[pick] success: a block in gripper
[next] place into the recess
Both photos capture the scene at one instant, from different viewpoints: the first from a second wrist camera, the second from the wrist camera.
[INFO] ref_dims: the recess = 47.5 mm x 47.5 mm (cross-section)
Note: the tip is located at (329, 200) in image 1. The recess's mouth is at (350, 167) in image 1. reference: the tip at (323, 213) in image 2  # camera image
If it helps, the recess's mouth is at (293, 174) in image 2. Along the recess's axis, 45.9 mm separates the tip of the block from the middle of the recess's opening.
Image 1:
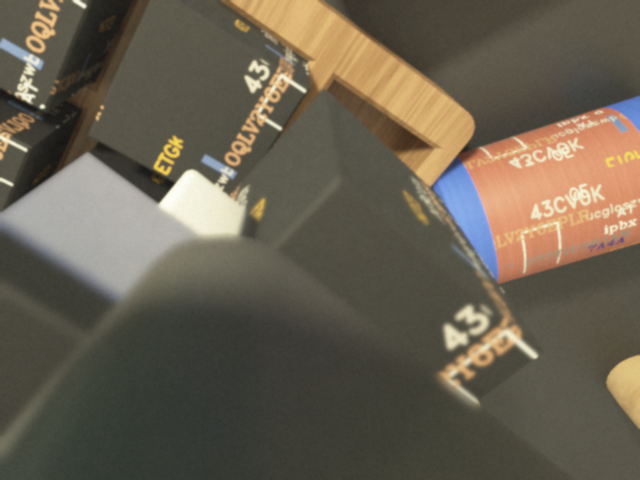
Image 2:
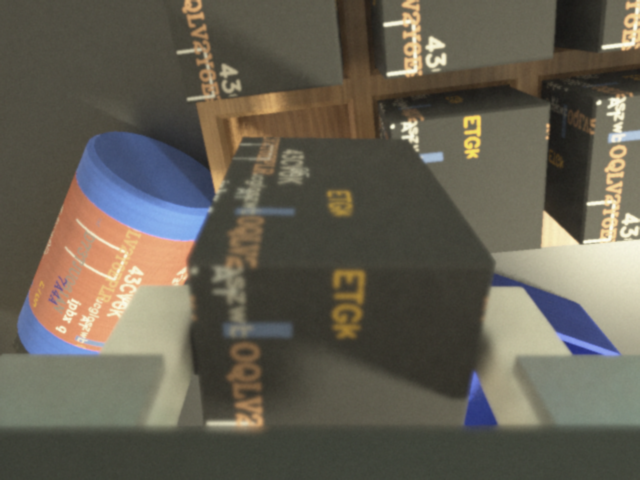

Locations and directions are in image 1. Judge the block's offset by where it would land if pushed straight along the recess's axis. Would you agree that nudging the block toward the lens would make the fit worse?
Yes

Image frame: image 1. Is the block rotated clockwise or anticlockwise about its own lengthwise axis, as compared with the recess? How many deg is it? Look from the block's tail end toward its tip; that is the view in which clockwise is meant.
8° clockwise

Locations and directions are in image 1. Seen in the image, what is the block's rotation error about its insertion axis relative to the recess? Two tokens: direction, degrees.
clockwise 8

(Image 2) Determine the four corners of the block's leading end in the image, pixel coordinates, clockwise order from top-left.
(245, 138), (404, 141), (391, 278), (252, 277)

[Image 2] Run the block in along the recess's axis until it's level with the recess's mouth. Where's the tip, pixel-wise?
(328, 170)

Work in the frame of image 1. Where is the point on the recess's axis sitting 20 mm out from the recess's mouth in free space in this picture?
(355, 188)

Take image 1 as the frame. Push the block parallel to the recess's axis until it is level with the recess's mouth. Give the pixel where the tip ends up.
(321, 148)

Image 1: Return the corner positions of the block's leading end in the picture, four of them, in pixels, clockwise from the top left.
(324, 91), (435, 195), (333, 291), (223, 206)

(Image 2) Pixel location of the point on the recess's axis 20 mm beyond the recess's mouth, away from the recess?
(287, 190)

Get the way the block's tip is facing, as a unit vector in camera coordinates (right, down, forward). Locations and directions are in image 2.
[-0.02, -0.44, 0.90]

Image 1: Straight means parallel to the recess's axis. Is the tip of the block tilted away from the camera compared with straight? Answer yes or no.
yes

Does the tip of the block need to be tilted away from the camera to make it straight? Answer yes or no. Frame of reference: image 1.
no

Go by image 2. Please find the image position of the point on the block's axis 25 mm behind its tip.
(326, 251)
